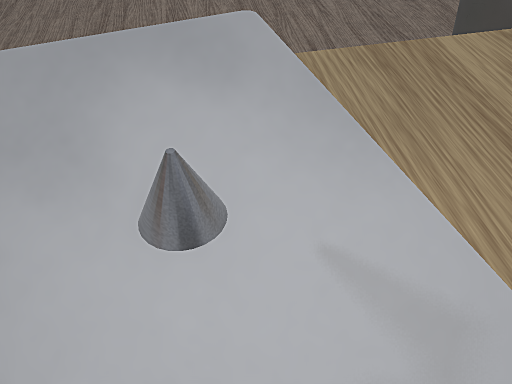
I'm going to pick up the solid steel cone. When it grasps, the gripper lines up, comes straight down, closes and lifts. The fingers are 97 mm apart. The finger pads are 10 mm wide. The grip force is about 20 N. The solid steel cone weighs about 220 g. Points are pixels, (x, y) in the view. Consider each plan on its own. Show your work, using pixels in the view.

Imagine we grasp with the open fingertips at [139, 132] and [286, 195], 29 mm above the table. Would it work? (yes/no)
Way in: clear.
Between the pads: nothing. They close 3 mm to the side of it.
Answer: no

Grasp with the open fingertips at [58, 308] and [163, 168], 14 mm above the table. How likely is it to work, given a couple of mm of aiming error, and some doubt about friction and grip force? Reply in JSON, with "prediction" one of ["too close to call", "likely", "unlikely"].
Way in: clear.
The fingers overlap it by 5 mm from their tips.
They only catch its edge, so the first finger pushes it aside.
Answer: {"prediction": "unlikely"}
